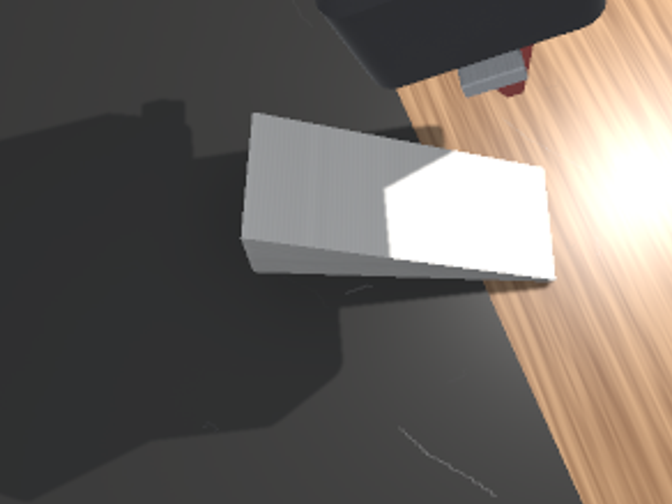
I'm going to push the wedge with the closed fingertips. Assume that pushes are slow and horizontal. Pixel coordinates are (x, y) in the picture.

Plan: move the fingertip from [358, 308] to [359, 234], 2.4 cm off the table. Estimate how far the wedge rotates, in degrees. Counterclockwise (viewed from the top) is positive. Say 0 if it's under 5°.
0
